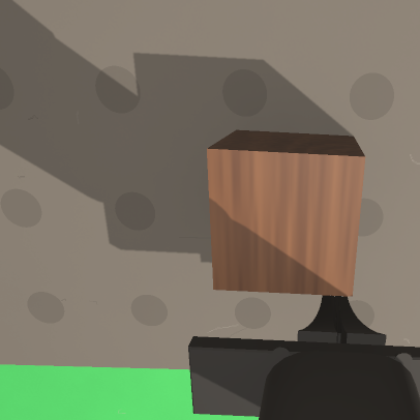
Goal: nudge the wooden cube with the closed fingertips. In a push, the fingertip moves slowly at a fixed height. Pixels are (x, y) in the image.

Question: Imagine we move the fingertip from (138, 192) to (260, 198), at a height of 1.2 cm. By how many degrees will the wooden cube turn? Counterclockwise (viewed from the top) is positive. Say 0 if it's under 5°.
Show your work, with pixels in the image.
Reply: In the image, it goes mostly right.
The center of mass is at (289, 206). Projected to the push's height, it's at (291, 199).
The push's line passes through the center of mass.
Pushing right, through the center of mass, slides it with almost no turn.
Answer: 0
